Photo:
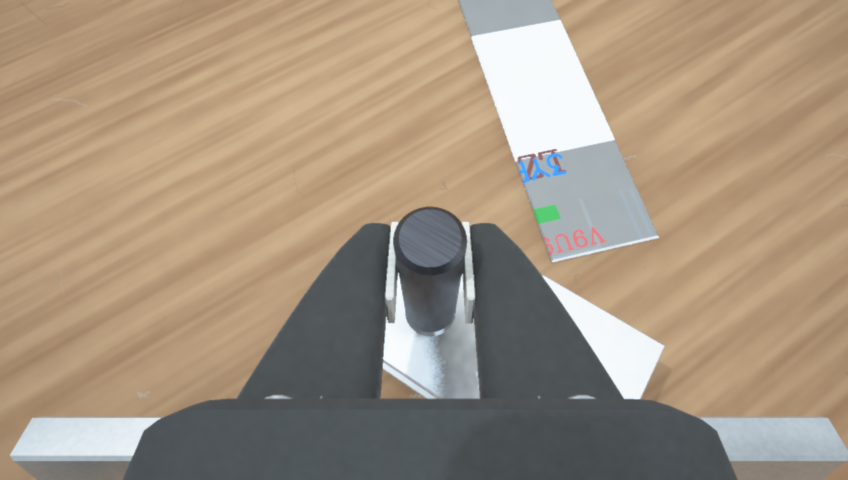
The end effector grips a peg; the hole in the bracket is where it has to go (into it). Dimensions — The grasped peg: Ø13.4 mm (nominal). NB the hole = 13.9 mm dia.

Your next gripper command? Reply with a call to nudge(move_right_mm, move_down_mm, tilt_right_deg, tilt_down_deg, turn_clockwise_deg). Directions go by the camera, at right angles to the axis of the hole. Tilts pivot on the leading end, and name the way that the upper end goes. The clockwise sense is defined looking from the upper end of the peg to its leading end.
nudge(0.0, -0.2, 0, 0, 0)

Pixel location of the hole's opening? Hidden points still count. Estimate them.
(430, 310)

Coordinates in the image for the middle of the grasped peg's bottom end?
(430, 308)

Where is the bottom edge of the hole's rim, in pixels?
(430, 336)

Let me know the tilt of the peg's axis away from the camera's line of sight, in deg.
15

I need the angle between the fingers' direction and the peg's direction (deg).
66

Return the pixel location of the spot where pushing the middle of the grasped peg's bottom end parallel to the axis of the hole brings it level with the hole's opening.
(430, 311)

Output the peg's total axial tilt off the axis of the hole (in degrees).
0
